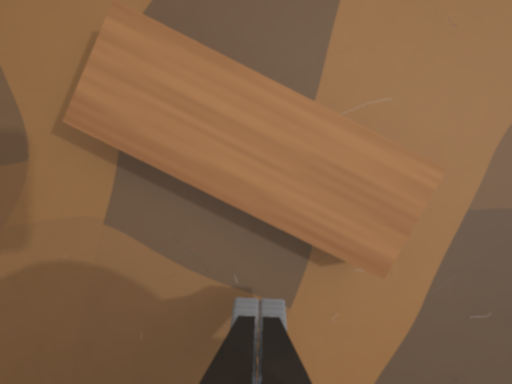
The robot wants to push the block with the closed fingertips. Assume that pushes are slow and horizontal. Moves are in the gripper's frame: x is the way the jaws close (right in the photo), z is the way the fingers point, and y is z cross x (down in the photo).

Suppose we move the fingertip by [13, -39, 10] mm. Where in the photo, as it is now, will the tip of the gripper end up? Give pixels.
[308, 181]

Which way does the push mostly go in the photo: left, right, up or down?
up

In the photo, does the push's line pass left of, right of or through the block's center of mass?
Right of it

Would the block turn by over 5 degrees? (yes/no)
yes
